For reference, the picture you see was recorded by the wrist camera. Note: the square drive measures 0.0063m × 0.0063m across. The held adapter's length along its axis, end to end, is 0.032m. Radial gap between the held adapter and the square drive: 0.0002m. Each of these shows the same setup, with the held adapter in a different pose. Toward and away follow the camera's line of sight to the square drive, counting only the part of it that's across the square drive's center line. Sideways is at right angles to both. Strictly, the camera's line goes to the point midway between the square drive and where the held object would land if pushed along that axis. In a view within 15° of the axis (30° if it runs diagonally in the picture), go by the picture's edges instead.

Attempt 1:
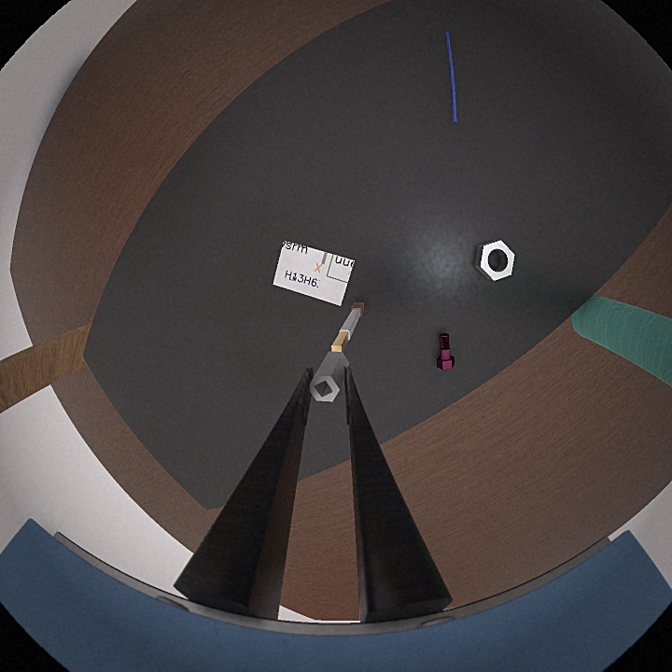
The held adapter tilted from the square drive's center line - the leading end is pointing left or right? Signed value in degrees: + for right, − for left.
0
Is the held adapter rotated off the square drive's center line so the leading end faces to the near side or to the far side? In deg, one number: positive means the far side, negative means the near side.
0

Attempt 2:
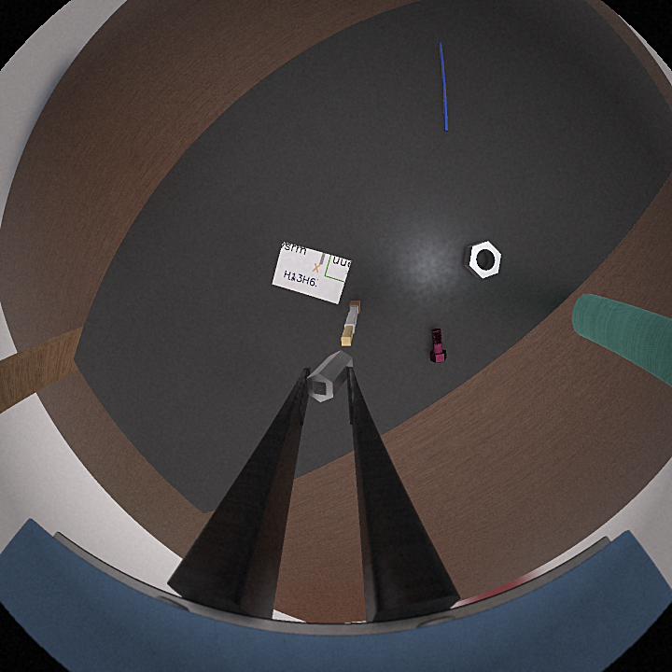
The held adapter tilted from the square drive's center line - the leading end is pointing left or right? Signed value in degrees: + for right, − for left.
+12
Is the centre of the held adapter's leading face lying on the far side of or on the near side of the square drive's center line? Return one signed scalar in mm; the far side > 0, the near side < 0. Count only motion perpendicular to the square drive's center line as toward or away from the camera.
+1.9
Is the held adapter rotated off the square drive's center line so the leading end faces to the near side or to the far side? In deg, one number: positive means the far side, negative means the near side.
-4

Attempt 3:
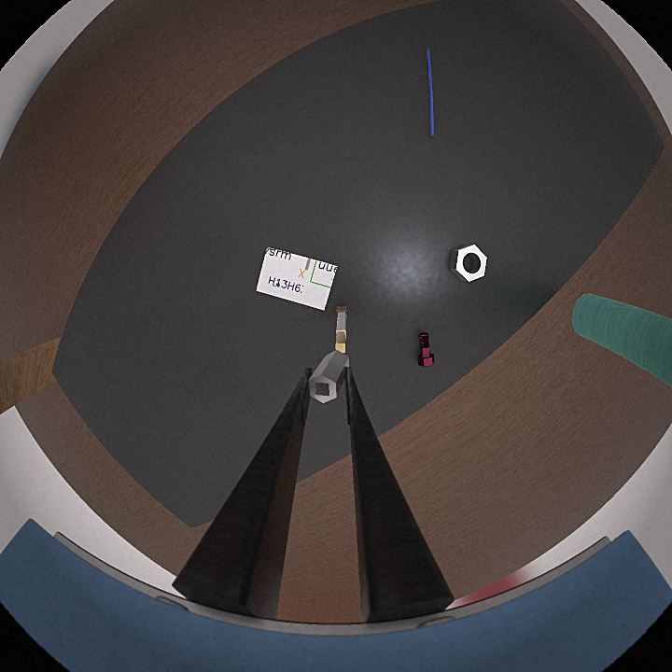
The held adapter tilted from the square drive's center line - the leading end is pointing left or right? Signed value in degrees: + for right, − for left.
+11
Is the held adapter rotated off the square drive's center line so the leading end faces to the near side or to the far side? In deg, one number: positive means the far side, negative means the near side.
-3

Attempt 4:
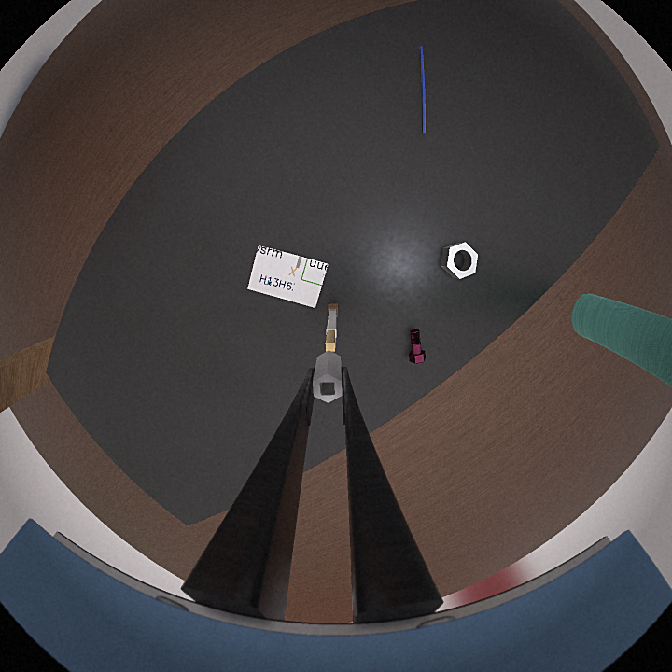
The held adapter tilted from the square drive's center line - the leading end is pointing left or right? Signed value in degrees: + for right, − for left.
0
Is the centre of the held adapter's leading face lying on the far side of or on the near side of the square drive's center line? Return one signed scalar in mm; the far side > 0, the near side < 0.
0.0
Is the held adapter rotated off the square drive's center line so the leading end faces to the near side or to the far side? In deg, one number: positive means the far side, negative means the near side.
0

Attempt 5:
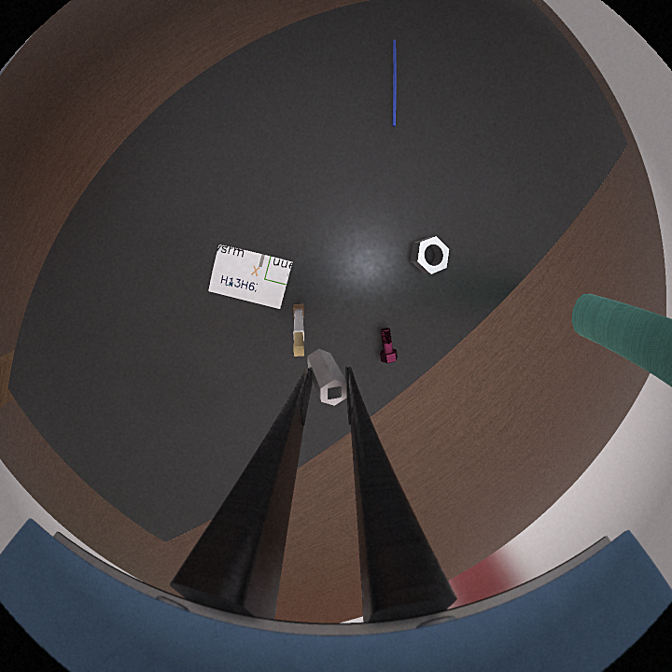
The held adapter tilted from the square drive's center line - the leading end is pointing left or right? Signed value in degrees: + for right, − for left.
-8
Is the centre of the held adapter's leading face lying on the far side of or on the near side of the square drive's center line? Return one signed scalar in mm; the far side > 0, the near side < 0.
+2.4
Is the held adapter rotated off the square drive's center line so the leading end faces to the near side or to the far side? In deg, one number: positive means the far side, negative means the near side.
-9

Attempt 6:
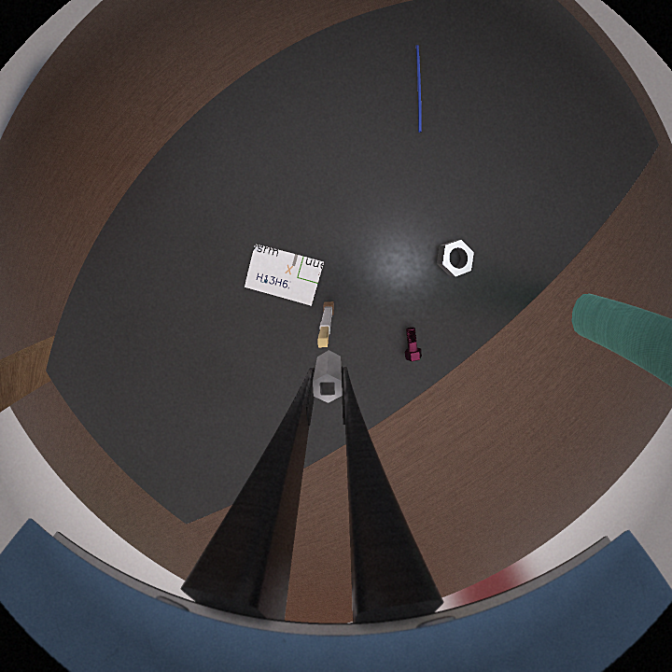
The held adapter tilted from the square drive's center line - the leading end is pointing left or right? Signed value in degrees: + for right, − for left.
0
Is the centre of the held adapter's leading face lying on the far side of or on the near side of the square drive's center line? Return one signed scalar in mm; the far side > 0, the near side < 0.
+1.6
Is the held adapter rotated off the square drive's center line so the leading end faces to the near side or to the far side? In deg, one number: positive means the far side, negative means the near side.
0

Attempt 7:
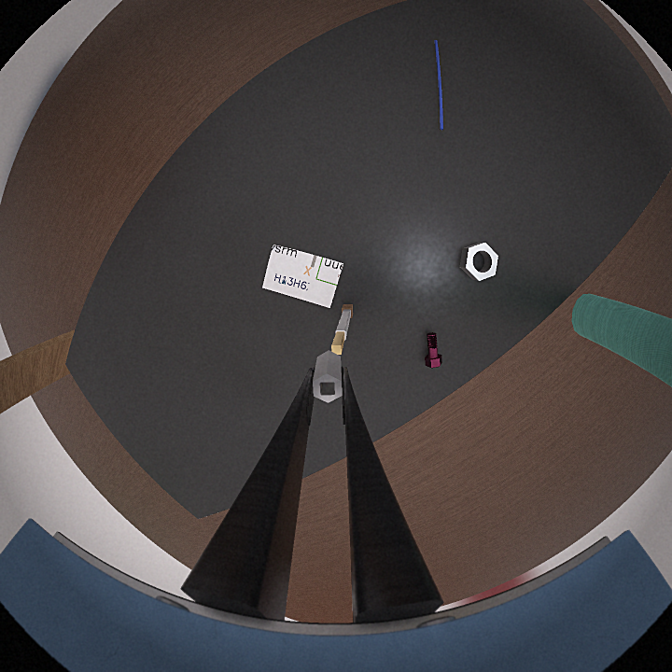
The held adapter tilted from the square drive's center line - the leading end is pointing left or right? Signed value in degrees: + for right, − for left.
-5
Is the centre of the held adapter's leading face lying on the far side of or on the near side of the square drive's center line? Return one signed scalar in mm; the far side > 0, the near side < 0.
+0.6
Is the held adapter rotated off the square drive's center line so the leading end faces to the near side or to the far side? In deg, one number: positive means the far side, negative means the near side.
+2

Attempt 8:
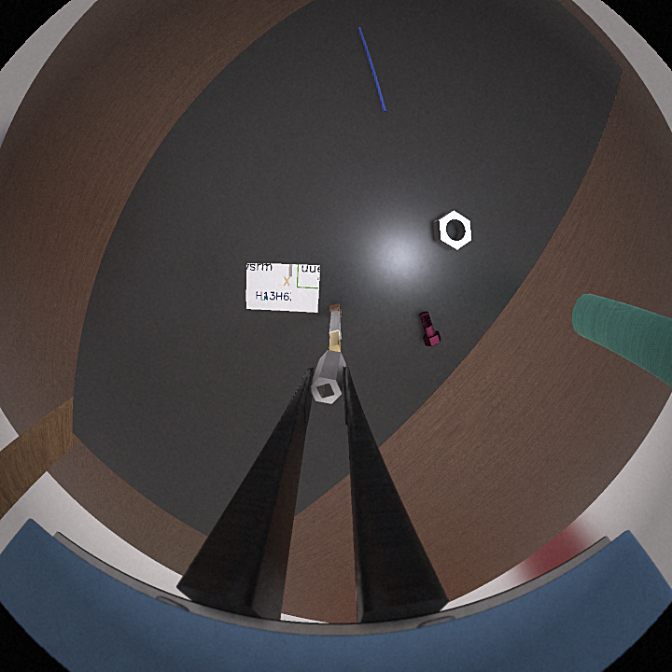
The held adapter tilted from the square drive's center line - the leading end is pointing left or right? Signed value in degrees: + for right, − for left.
+5
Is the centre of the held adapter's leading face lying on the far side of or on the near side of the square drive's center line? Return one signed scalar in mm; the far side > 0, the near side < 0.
+0.4
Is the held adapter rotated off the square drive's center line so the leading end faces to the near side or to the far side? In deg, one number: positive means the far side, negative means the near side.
-4
